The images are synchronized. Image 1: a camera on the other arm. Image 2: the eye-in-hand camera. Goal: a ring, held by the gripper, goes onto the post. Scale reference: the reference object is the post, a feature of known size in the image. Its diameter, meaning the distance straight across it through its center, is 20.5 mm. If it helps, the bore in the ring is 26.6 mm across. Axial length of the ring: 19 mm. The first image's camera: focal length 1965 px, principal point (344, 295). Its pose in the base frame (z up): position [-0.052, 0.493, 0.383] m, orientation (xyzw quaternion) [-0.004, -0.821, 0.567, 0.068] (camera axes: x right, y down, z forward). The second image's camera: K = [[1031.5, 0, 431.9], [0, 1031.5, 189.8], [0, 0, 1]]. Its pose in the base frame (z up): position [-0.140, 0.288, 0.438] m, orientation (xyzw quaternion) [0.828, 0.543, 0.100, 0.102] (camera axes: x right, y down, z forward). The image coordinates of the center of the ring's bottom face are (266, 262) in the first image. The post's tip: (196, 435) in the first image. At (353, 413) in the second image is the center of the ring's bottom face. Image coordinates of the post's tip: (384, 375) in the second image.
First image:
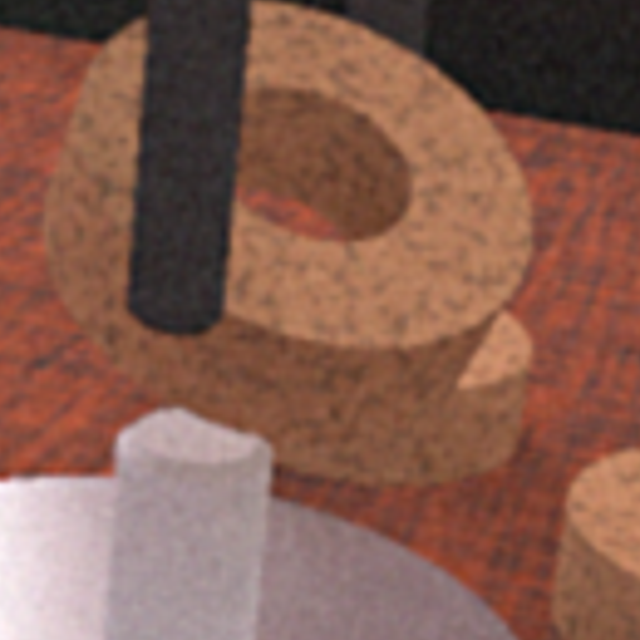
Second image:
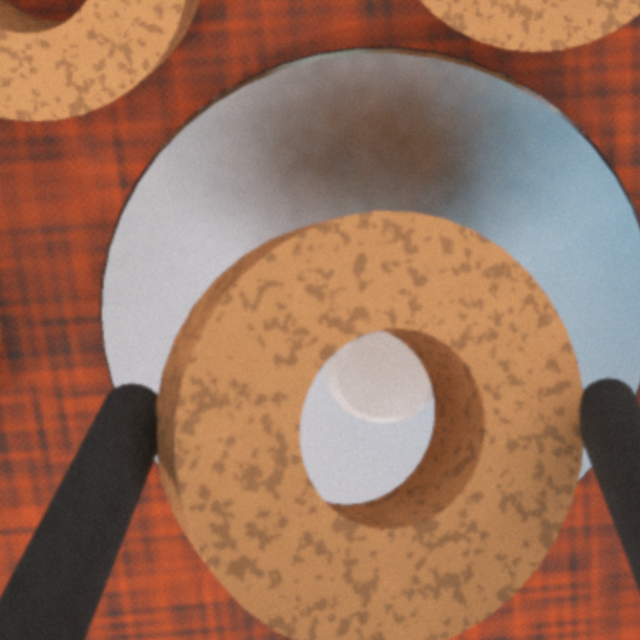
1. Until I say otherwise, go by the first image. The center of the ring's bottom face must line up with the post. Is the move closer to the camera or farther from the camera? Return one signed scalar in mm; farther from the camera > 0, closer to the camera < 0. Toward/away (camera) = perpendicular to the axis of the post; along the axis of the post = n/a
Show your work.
The first image: leading end at (266, 262), post at (196, 435)
The second image: leading end at (353, 413), post at (384, 375)
Let g be the gap along the axis, d the offset away from the first image's camera, and s the offset to the right in the first image
s ≈ 7.0 mm
In the first image it looks 22.9 mm out along the axis: 0.91 g + 0.42 d - 0.01 s = 22.9
In the second image it looks -4.8 mm across the axis (right is positive): -0.95 d - 0.32 s = -4.8
Solving: g = 24.0 mm, d = 2.7 mm
=> -2.7

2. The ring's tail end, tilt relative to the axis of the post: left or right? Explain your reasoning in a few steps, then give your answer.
Leading end at (266, 262)
10 mm back along its center line: (289, 210)
If it were straight, that would be at (273, 189)
The difference has a component of 17.7 px right
At about 7.91 px/mm, that's 17.7 / 7.91 = 2.2 mm
Its tail end leans asin(2.2 / 10) = 13° that way, so its leading end points left
=> right

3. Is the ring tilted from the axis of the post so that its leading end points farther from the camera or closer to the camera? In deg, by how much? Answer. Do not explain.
farther, 26°

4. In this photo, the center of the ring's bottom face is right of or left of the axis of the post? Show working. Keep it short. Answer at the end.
Leading end at (266, 262), post at (196, 435)
Gap along the axis ≈ 24.0 mm
Pushed straight on, it lands at (249, 431)
Its miss has a component of 52.5 px right
Scale that way ≈ 7.55 px/mm
Offset = 52.5 / 7.55 = 7.0 mm
=> right
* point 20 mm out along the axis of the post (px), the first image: (208, 293)
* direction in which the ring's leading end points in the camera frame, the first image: [-0.32, 0.65, 0.69]
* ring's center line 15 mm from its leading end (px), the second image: (386, 424)
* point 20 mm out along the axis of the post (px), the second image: (385, 433)
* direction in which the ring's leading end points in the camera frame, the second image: [-0.38, 0.10, 0.92]
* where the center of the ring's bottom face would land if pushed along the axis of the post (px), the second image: (355, 346)
